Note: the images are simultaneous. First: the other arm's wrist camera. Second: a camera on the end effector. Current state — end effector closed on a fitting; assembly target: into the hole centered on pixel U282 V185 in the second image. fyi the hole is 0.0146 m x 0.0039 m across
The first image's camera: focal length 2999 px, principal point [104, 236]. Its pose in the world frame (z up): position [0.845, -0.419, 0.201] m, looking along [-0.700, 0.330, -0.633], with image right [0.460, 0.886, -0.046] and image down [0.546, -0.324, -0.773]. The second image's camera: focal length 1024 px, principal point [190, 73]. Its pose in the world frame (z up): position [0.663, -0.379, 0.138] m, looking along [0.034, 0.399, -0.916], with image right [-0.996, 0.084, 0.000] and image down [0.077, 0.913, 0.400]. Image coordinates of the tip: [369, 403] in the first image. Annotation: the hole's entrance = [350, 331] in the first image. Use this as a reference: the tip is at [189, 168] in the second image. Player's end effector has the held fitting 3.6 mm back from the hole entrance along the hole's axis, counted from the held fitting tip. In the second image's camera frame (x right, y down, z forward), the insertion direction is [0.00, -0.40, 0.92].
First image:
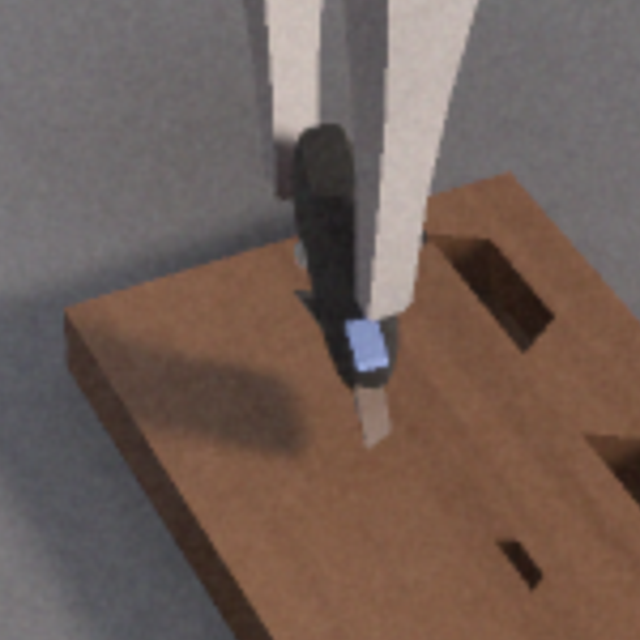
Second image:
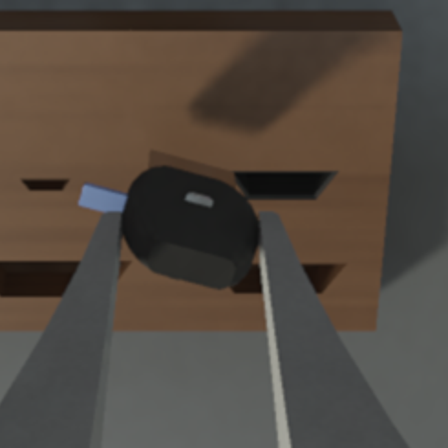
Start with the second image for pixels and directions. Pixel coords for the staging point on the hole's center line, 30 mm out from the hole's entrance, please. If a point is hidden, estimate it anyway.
[303, 312]

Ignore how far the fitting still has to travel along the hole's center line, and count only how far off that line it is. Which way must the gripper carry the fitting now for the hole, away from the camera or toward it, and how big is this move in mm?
Away from the camera, 6 mm.

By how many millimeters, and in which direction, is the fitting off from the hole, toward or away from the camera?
6 mm toward the camera

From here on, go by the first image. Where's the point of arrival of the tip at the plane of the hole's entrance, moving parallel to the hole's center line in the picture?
[368, 432]

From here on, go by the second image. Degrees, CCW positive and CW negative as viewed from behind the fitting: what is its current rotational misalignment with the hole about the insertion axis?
-16°

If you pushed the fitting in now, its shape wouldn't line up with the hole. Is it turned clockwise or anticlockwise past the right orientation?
It's turned clockwise past it.

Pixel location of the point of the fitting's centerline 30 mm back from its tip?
[191, 265]

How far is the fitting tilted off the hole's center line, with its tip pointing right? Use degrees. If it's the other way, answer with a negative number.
-1

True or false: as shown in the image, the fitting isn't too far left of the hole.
False

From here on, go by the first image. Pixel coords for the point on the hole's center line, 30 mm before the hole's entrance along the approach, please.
[352, 83]

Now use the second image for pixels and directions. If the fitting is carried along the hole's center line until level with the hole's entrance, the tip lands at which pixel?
[189, 156]

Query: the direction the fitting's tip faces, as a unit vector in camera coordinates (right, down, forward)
[-0.01, -0.27, 0.96]

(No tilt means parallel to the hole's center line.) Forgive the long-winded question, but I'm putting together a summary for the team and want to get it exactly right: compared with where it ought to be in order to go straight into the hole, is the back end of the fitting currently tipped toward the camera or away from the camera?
Toward

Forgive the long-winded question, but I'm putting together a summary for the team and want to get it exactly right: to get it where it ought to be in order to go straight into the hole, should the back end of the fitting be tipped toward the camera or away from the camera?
Away

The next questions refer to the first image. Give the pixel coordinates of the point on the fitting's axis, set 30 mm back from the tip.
[328, 161]
